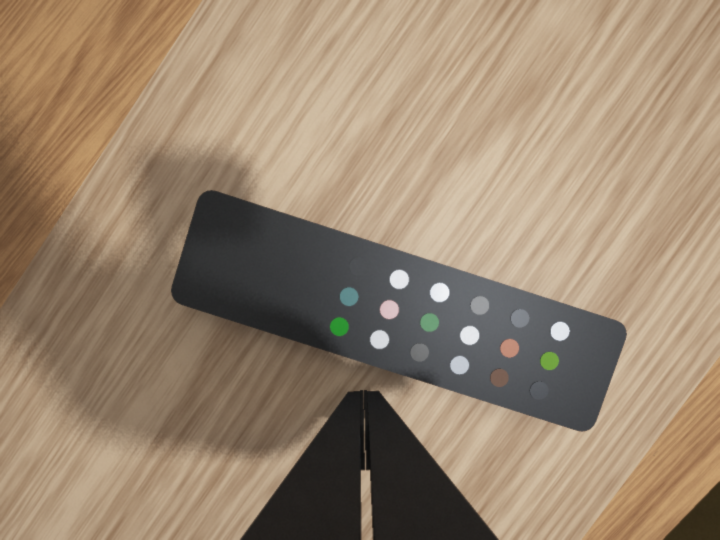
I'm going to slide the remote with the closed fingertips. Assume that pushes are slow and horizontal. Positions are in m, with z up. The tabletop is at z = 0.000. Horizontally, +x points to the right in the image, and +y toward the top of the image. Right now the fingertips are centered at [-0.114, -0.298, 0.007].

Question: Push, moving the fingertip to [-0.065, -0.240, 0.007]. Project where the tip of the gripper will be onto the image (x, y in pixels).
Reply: [483, 267]

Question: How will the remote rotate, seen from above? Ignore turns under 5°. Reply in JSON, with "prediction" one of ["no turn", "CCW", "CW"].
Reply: {"prediction": "CCW"}
